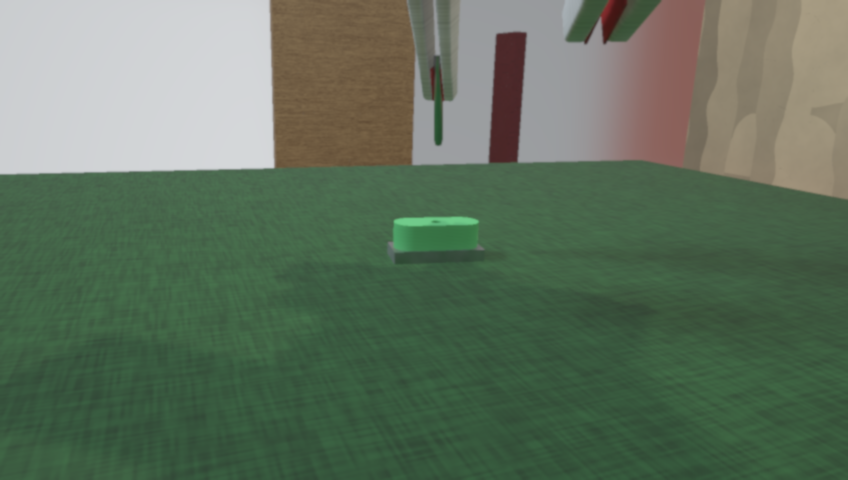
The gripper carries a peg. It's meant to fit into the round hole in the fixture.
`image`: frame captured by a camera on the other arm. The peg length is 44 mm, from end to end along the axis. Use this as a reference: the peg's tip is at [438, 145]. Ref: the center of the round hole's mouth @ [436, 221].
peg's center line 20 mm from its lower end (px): [438, 105]
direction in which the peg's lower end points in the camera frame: [0.01, 0.92, 0.40]
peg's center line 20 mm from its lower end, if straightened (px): [439, 104]
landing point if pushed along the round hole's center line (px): [435, 222]
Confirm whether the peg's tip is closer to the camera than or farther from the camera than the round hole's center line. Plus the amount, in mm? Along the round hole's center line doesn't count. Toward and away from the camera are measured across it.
Unclear from this view: somewhere between 4.0 mm closer and 6.0 mm farther. I'd look again from closer, or from another side.
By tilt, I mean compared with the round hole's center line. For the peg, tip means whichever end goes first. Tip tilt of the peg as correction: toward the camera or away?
As correction, the tip should be tilted 9° toward the camera.
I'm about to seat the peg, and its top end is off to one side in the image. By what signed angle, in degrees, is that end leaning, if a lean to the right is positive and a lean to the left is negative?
-2°
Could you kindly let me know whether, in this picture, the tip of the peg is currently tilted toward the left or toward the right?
The tip is tilted toward the right.
